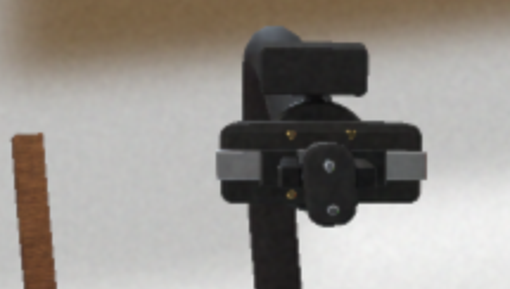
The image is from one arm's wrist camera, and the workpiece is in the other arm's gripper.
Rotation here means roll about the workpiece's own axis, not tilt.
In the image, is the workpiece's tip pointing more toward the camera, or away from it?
toward
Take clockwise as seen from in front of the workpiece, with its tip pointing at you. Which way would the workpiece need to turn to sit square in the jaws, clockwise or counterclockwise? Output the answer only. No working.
clockwise
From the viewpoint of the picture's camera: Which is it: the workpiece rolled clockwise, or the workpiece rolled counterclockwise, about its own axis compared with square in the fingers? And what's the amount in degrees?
4.7° counterclockwise
